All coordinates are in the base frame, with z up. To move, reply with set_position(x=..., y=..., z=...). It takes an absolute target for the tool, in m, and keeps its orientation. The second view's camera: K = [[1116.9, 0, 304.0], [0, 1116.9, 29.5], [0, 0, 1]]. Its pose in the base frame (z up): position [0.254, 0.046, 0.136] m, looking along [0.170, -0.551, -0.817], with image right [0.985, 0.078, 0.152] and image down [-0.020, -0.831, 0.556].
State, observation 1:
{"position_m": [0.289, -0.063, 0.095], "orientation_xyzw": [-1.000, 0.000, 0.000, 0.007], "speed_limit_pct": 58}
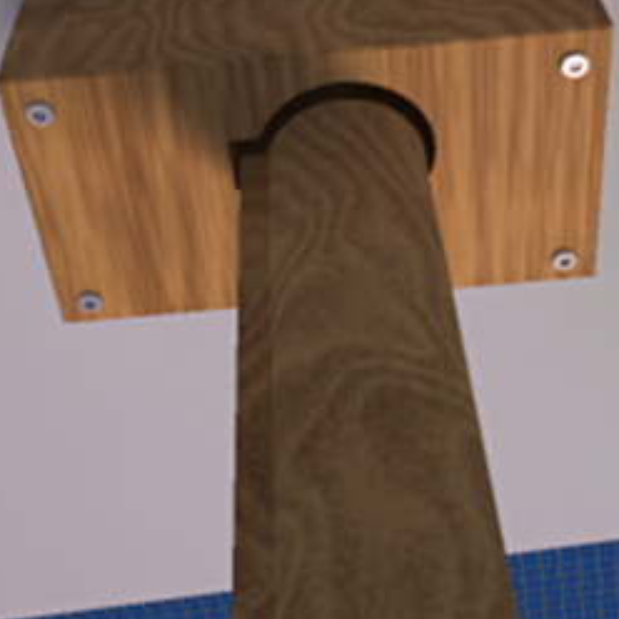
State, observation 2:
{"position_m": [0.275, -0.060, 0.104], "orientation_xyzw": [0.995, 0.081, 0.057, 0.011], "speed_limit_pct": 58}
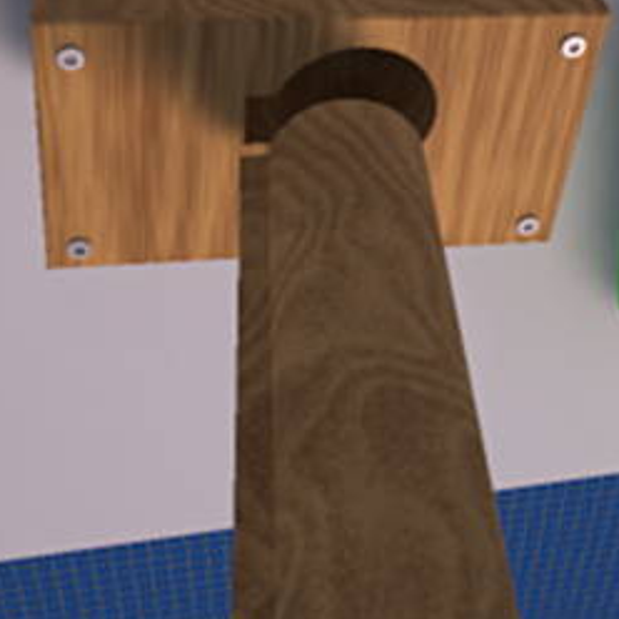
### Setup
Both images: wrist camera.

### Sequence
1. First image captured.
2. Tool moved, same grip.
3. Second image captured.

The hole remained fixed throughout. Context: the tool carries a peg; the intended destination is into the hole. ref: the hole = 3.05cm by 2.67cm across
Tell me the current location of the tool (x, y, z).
[0.275, -0.060, 0.104]

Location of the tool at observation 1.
[0.289, -0.063, 0.095]

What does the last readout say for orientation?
[0.995, 0.081, 0.057, 0.011]

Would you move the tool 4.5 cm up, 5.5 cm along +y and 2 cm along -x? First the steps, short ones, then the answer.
Now at [0.275, -0.060, 0.104]
Move by [-0.020, 0.055, 0.045]
x: 0.275 - 0.020 = 0.255
y: -0.060 + 0.055 = -0.005
z: 0.104 + 0.045 = 0.149
Answer: set_position(x=0.255, y=-0.005, z=0.149)
